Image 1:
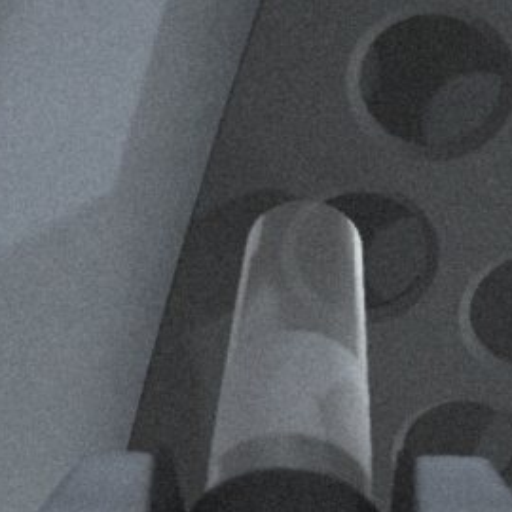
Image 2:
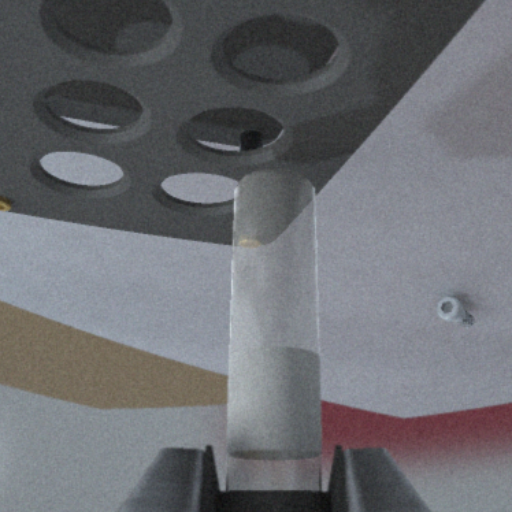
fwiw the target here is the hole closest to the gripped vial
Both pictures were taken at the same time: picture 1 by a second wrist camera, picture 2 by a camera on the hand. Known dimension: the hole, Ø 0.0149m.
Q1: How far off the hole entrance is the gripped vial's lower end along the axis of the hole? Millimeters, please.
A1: 6 mm
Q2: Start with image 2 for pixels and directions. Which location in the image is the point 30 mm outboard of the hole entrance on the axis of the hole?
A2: [229, 335]
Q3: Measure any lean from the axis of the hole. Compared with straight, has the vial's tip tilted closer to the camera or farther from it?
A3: Farther from the camera.
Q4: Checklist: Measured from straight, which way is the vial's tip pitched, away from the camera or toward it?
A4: The tip is pitched 3° away from the camera.
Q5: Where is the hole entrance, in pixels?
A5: [234, 138]
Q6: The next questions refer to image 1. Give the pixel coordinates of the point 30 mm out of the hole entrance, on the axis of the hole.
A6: [365, 399]
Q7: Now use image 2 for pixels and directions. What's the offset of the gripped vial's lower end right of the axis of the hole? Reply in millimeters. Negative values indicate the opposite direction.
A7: 6
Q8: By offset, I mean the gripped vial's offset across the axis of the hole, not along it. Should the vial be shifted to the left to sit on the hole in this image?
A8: Yes
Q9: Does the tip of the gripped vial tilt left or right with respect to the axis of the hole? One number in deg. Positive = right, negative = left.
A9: 0
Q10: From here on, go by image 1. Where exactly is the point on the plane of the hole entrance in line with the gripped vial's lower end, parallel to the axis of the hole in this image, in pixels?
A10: [306, 225]
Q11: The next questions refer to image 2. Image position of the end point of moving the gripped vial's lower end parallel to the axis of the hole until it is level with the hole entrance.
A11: [274, 150]
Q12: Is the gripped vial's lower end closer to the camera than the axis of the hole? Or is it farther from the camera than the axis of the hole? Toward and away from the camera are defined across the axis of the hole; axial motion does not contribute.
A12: Farther
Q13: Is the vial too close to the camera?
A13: No.
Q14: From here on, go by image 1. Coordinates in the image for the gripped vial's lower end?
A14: [304, 247]
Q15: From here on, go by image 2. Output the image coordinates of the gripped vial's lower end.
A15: [274, 186]
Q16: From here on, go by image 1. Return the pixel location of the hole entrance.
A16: [360, 256]
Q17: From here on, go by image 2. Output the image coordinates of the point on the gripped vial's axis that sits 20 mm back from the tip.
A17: [274, 313]
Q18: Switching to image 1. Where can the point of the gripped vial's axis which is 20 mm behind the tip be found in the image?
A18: [297, 350]
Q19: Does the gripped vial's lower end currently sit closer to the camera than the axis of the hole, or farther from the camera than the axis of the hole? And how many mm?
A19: 4 mm closer
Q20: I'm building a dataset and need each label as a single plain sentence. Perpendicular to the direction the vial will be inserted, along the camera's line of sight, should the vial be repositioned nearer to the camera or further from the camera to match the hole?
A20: It should be repositioned further from the camera.
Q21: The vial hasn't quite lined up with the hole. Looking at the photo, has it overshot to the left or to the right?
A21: It has overshot to the left.
